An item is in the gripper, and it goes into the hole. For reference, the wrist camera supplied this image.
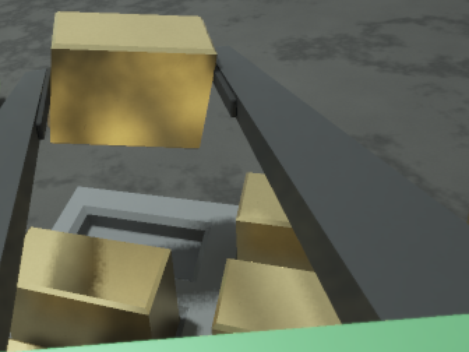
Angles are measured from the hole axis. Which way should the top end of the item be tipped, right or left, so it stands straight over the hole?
It should be tipped left.

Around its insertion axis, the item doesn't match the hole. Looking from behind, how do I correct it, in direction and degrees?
Clockwise by 21°

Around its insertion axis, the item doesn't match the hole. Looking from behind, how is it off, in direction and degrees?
Counter-clockwise by 21°

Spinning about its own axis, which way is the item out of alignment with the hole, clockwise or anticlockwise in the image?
It's out anticlockwise.

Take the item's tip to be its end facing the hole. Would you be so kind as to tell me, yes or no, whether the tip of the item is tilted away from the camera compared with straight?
Yes

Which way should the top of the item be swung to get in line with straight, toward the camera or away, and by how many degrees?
Away from the camera, 5°

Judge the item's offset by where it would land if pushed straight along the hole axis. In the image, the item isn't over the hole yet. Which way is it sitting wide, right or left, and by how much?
Right, 2.0 mm

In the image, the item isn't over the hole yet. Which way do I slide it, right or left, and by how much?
Left, 2.0 mm

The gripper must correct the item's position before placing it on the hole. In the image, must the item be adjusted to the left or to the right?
To the left
